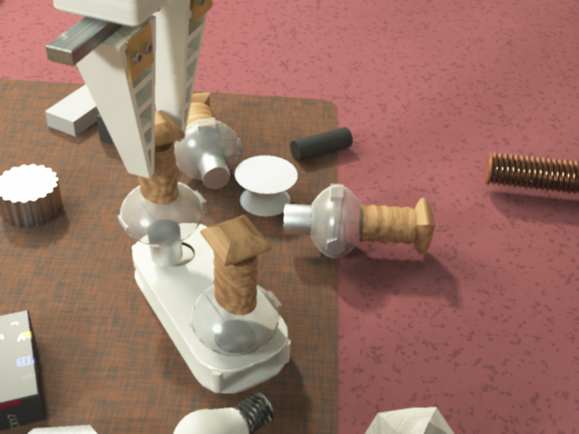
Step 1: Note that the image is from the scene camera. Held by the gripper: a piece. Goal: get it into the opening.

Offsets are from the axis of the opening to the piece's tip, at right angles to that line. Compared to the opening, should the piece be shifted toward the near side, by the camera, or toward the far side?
Toward the far side, 5.9 mm.

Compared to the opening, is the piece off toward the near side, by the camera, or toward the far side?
Toward the near side, 5.9 mm.

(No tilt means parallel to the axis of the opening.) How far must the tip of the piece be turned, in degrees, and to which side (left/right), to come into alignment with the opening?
1.7 degrees, left

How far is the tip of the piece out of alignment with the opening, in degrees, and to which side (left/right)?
1.7 degrees, right

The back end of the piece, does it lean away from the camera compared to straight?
Yes

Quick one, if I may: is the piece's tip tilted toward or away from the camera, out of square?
Toward
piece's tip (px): (166, 256)
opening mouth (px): (176, 253)
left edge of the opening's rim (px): (159, 254)
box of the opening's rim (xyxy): [159, 242, 193, 265]
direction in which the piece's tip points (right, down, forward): [-0.01, 0.79, 0.62]
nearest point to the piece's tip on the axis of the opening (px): (176, 247)
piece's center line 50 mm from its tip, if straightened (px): (161, 176)
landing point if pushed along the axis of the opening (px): (167, 262)
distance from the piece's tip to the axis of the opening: 7.7 mm
